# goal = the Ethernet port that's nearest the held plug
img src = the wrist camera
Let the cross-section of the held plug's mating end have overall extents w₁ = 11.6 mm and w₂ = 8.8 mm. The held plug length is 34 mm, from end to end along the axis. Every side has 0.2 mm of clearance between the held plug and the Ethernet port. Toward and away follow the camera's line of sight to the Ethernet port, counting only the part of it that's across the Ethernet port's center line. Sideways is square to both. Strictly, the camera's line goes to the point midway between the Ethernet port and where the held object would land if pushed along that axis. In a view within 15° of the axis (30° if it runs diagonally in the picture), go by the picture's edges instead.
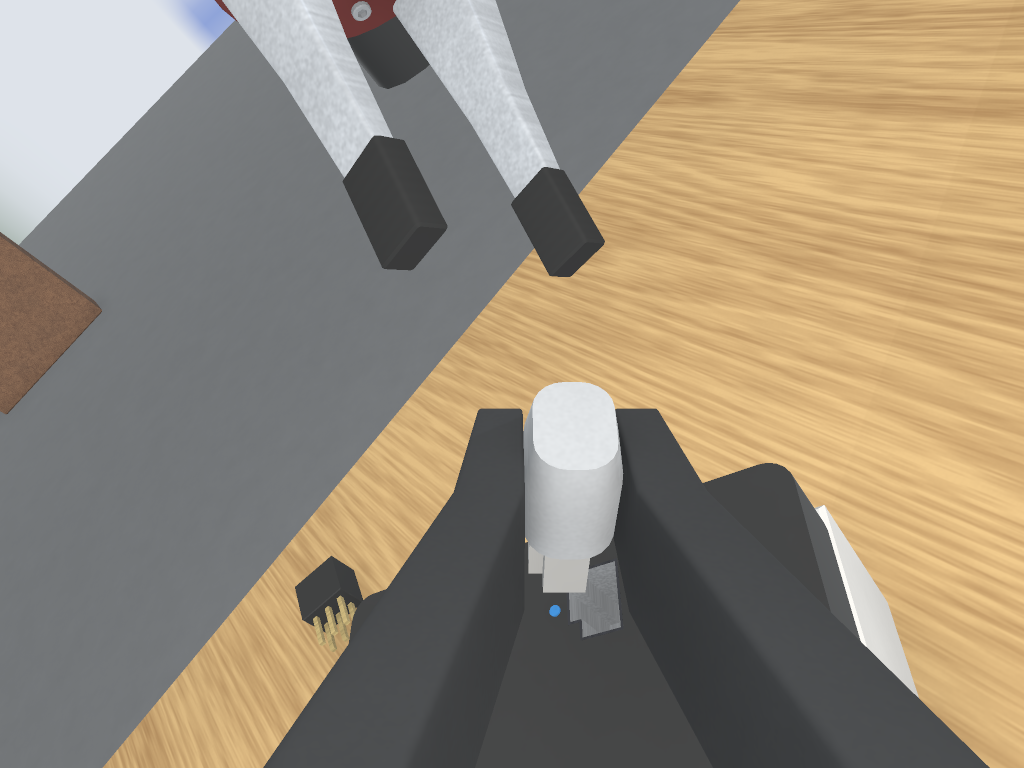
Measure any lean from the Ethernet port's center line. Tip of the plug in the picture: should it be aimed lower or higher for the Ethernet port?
higher
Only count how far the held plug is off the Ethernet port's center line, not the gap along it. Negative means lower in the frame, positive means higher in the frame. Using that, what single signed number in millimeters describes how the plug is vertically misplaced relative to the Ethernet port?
+0.9 mm
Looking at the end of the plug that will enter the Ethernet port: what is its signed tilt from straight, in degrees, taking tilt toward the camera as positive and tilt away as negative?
-23°
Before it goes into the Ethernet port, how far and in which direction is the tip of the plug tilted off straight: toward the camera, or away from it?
23° away from the camera
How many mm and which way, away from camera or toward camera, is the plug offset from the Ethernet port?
0.7 mm away from the camera.
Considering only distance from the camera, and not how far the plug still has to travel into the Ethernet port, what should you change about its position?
Move it closer to the camera
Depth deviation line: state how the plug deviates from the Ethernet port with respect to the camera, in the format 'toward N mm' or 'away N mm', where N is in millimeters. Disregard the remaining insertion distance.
away 0.7 mm
